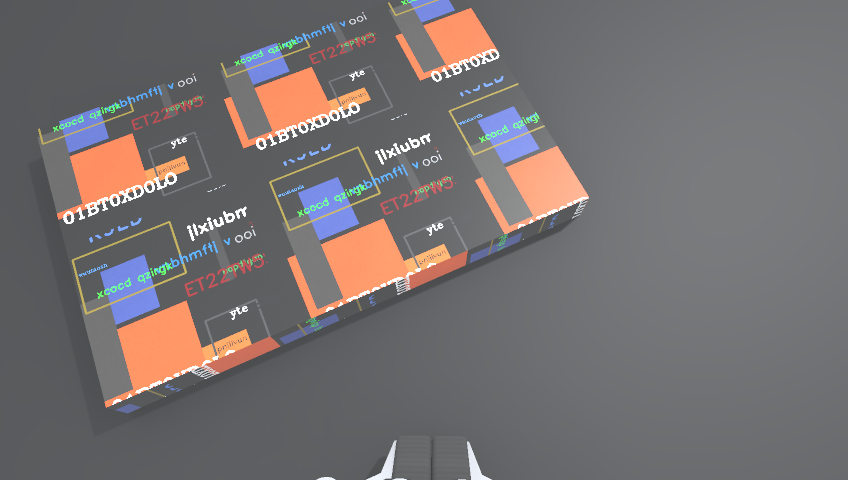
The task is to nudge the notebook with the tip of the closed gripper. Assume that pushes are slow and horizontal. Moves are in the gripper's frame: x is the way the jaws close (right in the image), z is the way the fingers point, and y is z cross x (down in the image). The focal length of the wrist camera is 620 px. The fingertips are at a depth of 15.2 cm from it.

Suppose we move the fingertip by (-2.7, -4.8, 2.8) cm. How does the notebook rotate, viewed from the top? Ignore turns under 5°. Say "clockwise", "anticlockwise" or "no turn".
no turn

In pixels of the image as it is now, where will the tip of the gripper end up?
(337, 250)

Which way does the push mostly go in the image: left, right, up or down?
up

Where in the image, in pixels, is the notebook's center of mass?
(308, 172)
